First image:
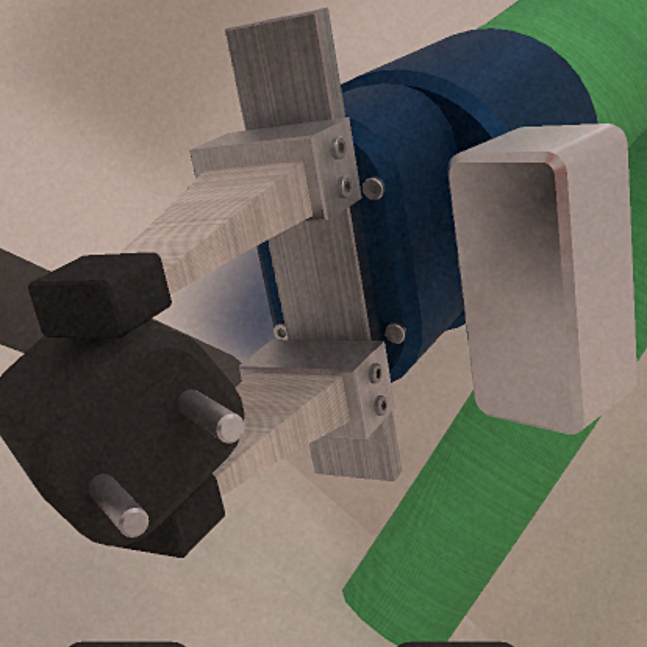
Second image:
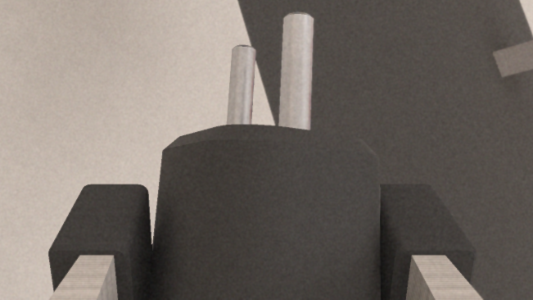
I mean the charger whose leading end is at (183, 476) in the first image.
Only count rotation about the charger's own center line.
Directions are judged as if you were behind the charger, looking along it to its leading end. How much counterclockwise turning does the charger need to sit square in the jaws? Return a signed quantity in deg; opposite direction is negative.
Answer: +24.5
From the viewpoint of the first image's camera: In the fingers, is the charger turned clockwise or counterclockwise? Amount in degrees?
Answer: counterclockwise, 24.5°
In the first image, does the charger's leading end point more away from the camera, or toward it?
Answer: toward
